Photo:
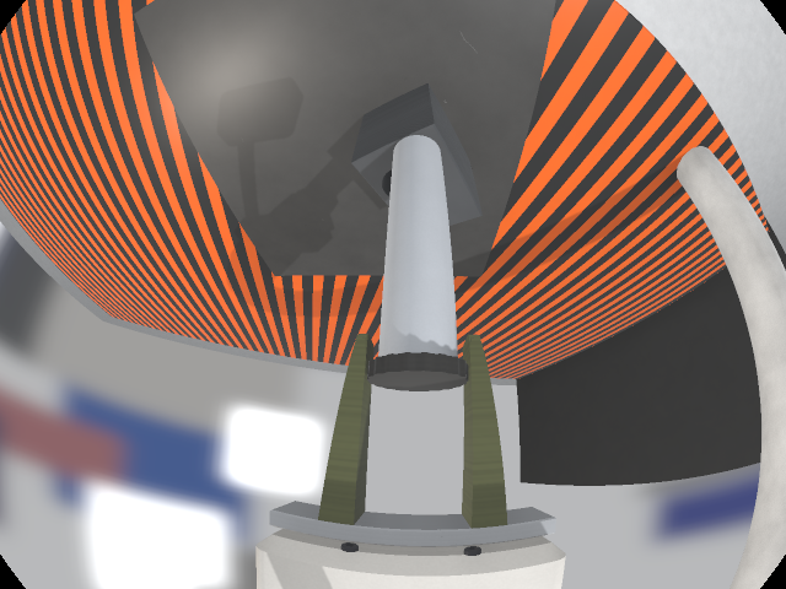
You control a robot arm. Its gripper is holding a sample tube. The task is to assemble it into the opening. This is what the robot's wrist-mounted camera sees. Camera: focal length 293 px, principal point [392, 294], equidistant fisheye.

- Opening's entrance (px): [404, 184]
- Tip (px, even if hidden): [417, 153]
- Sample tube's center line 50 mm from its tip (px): [418, 210]
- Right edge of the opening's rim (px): [427, 185]
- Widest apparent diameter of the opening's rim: 46 px
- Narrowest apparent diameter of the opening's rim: 34 px
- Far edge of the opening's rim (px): [405, 201]
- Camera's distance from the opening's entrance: 20.1 cm
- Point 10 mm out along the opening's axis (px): [404, 194]
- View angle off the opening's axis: 40 degrees
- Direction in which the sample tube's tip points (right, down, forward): [0.04, -0.88, 0.48]
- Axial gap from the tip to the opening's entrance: 1.2 mm
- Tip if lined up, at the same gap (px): [404, 186]
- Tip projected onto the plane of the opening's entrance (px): [416, 152]
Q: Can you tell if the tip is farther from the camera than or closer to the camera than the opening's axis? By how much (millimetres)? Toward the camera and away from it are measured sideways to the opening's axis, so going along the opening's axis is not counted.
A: Closer, 26.3 mm
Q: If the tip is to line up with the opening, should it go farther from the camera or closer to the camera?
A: Farther
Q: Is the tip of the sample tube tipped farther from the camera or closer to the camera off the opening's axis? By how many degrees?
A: 0 degrees
